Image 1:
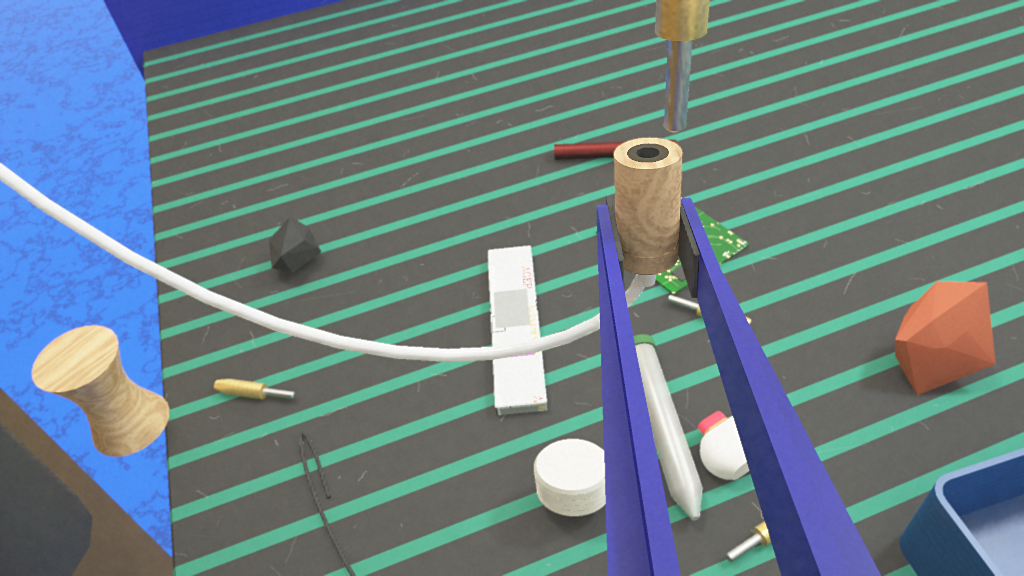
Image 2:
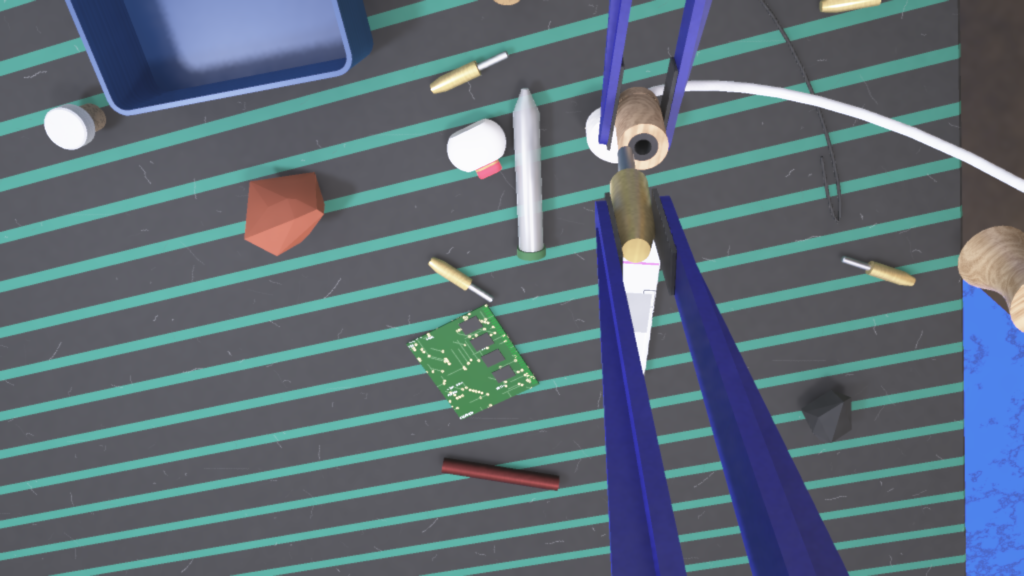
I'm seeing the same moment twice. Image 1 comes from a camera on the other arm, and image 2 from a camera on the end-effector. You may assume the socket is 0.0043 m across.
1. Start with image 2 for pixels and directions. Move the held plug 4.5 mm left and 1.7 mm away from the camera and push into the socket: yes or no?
No. That move goes the wrong way. Swing the held plug's tail end 3° away from the camera, pivoting on its leading end. Shift the held plug 4.5 mm right and 1.7 mm away from the camera. Then guide it straight in.
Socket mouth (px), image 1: [647, 152]
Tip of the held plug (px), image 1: [674, 128]
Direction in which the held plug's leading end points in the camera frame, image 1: [0.08, 0.77, 0.63]
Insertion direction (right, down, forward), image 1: [0.10, 0.80, 0.60]
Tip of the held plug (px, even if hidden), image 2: [625, 152]
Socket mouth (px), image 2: [642, 147]
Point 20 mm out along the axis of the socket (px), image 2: [649, 186]
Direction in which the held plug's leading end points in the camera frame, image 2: [0.08, -0.56, 0.82]
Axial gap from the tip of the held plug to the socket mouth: 4.5 mm
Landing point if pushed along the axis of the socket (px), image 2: [624, 144]
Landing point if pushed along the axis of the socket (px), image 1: [673, 151]
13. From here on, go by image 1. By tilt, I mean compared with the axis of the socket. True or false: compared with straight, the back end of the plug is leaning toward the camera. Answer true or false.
true
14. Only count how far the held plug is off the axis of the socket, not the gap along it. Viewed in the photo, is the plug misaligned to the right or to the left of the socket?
Right
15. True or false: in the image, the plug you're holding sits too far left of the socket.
False
